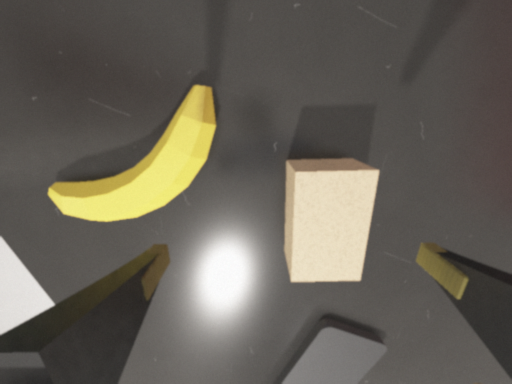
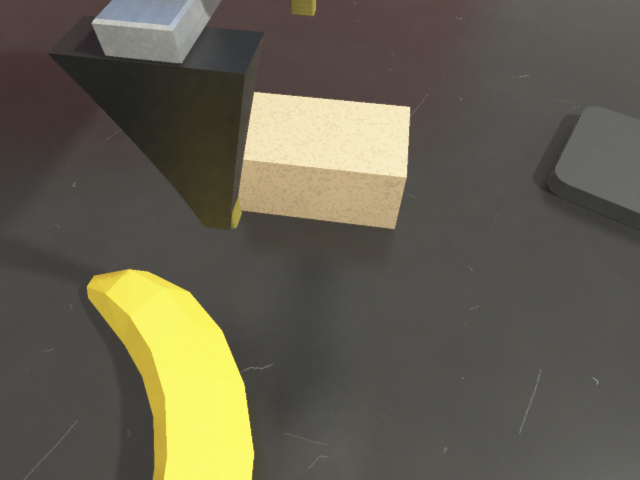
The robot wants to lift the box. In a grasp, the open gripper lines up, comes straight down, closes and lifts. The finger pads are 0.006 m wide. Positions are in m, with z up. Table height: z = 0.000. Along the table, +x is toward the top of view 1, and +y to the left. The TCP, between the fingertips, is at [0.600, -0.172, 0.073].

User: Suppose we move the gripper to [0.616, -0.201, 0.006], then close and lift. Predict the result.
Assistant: It's held firmly, and lifts cleanly.
